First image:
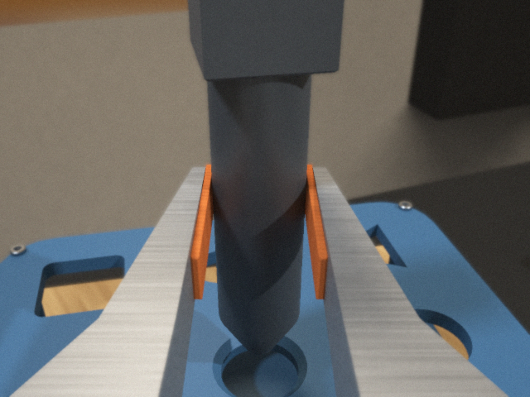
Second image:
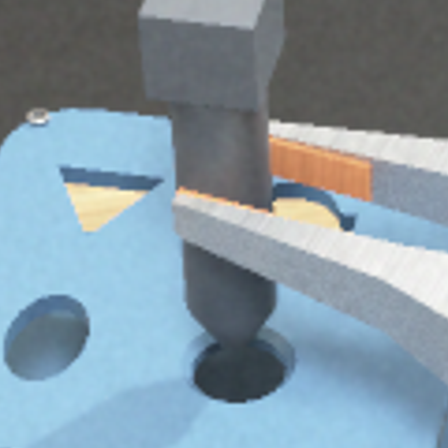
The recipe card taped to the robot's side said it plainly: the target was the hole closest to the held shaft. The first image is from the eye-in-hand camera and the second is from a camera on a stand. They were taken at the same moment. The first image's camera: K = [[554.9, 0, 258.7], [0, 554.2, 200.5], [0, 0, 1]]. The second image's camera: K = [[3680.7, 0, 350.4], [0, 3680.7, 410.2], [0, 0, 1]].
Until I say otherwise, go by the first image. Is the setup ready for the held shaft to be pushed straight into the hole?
Yes. It's lined up and straight, so slide it straight in.
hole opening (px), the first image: (259, 364)
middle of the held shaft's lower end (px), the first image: (259, 343)
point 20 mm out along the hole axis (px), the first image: (259, 296)
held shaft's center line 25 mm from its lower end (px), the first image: (259, 251)
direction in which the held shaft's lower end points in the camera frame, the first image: [0.00, 0.85, 0.53]
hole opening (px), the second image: (238, 362)
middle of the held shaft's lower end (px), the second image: (235, 338)
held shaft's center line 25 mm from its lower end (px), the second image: (227, 236)
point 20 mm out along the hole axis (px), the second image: (232, 282)
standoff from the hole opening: 6.2 mm
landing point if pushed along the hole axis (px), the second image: (237, 362)
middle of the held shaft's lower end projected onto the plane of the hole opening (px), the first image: (259, 363)
